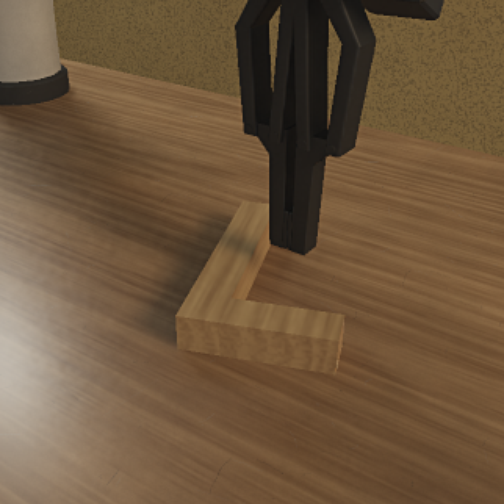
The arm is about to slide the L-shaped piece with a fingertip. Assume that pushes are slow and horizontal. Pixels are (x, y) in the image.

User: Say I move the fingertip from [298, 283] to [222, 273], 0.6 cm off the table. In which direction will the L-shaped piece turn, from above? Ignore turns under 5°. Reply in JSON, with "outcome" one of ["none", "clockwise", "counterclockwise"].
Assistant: {"outcome": "counterclockwise"}
